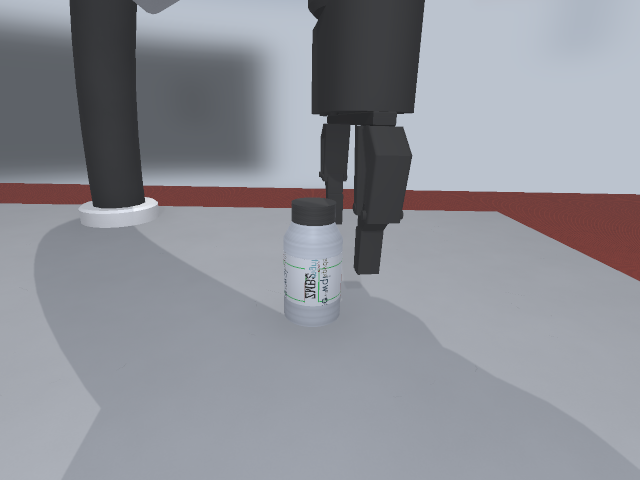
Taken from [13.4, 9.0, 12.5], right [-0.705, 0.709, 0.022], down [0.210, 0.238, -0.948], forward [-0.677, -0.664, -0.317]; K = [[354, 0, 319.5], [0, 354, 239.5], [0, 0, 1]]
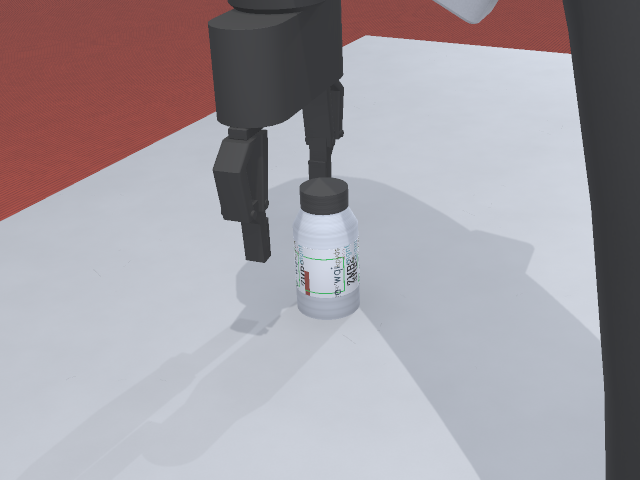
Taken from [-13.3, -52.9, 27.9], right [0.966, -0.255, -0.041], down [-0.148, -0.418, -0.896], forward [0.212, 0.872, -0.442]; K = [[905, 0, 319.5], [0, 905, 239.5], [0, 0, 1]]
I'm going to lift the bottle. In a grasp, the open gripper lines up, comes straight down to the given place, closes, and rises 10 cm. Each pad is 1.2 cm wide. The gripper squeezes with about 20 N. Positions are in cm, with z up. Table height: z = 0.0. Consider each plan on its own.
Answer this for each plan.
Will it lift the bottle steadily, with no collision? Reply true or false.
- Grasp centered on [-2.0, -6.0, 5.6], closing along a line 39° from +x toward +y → true
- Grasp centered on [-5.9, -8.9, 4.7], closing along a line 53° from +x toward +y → false
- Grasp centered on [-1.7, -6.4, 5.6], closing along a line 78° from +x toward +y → true
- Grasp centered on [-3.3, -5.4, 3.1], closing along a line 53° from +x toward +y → false
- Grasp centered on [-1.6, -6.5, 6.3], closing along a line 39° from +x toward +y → true
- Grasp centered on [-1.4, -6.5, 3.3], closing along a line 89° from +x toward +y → true
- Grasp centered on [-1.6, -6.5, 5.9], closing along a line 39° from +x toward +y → true
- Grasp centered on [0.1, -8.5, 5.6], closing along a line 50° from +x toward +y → false
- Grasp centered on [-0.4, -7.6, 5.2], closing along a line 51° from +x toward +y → false
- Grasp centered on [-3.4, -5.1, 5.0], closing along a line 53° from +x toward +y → false
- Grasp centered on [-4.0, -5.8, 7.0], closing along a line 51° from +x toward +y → false
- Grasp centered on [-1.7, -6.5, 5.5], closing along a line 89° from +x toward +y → true
